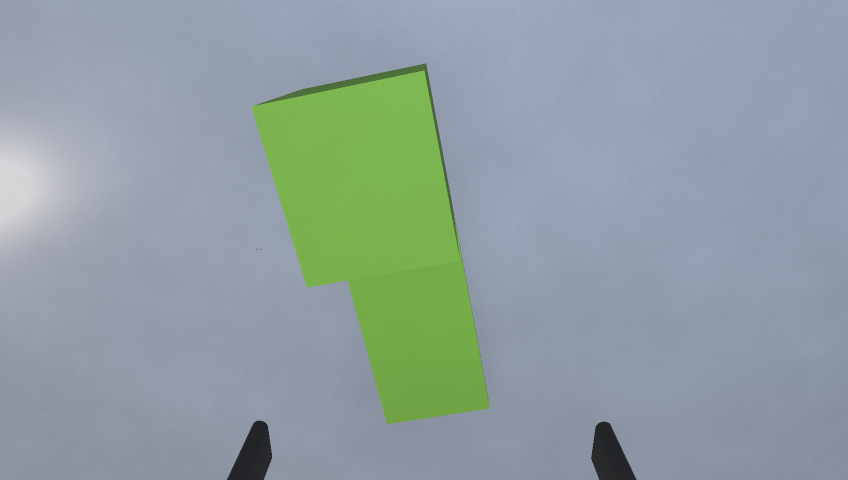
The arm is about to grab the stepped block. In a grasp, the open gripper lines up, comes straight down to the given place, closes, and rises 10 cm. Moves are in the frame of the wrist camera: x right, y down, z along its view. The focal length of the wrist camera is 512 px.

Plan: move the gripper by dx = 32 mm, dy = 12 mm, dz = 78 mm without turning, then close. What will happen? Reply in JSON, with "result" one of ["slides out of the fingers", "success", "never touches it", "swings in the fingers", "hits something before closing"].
{"result": "hits something before closing"}

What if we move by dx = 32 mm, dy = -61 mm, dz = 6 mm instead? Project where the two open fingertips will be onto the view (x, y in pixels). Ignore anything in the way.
[383, 228] and [693, 228]
